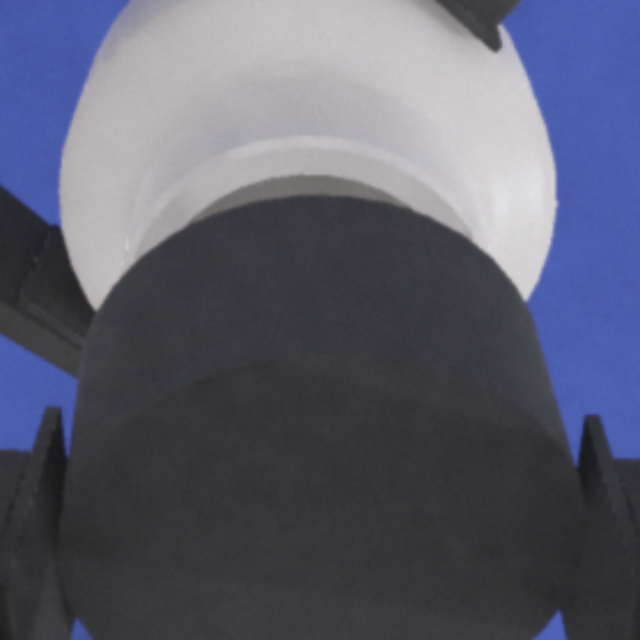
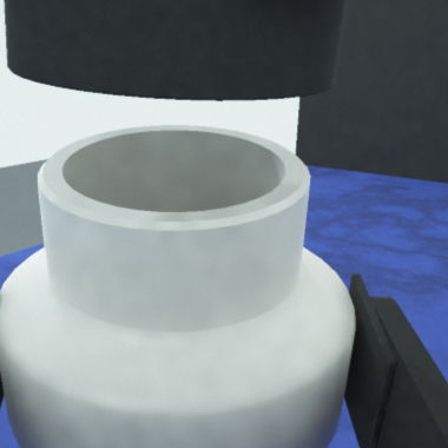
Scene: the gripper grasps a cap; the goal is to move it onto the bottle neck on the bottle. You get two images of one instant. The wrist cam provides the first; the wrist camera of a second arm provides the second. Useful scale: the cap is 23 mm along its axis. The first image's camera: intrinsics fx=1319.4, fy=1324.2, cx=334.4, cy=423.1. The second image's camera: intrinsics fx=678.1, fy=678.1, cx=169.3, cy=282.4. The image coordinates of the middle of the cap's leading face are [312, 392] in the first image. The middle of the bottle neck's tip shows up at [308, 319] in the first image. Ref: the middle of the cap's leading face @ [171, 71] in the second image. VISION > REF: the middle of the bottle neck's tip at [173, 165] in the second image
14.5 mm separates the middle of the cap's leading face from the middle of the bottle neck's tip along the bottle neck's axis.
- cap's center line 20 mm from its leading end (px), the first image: [323, 534]
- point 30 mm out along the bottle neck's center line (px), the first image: [309, 487]
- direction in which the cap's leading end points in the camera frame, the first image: [-0.06, -0.66, 0.75]
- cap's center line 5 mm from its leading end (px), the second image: [173, 35]
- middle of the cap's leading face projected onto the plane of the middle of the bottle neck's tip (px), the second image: [171, 165]
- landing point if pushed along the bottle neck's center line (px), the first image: [311, 318]
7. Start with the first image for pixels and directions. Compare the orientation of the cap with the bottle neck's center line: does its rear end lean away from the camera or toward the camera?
away
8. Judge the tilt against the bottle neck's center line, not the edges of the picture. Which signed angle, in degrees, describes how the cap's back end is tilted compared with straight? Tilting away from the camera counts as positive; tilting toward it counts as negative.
+6.0°
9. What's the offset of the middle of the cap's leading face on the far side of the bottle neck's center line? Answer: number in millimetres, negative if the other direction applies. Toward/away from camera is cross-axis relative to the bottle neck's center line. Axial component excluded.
-0.1
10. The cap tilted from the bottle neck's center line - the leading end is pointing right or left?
left
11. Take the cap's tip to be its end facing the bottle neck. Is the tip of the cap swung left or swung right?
It's swung left.
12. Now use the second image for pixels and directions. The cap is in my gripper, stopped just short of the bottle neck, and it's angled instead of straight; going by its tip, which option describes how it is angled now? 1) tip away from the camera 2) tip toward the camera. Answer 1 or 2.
2
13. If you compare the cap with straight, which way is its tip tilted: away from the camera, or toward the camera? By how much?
Toward the camera, 5.9 degrees
